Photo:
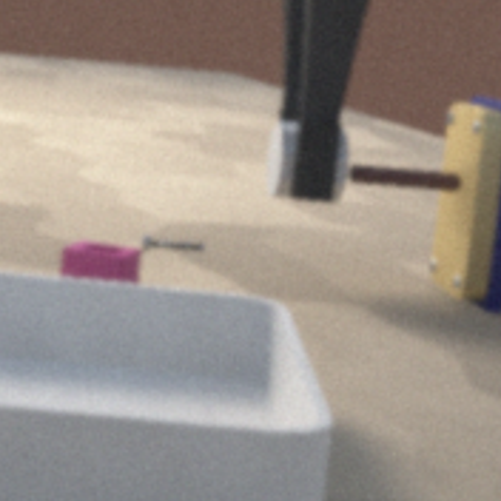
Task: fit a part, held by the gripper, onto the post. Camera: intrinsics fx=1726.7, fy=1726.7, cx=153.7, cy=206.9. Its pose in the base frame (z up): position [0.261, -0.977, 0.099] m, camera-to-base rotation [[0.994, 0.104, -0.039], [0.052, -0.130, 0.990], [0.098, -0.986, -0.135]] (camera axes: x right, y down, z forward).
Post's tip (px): [350, 173]
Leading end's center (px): [340, 165]
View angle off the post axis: 77.4°
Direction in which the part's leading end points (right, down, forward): [0.99, 0.09, 0.12]
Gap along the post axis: 3 mm
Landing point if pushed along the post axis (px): [348, 166]

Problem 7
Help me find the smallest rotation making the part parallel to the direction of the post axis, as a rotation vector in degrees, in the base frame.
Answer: [0, 0, -1]

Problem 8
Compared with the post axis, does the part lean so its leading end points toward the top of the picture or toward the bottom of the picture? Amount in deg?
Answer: 0.3° down

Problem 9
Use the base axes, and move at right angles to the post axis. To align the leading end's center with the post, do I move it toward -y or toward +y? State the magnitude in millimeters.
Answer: Hard to tell from this view: probably between 8 mm -y and 9 mm +y. I'd look again from closer, or from another side.

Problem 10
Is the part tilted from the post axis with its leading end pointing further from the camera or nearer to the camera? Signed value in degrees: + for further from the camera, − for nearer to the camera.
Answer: 0.6

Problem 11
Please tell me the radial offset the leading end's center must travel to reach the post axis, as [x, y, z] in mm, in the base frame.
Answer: [0.4, -3.0, -2.0]

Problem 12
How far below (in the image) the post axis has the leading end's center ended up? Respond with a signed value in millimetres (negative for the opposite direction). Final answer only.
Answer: -2

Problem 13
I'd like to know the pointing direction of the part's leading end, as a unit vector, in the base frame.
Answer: [0.99, 0.16, -0.01]

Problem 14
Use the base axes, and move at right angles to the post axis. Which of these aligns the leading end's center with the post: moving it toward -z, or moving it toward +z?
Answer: -z

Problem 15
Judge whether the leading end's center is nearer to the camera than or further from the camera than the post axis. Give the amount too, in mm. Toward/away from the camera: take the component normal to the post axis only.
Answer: Hard to tell from this view: probably between 3 mm nearer and 15 mm further. I'd look again from closer, or from another side.
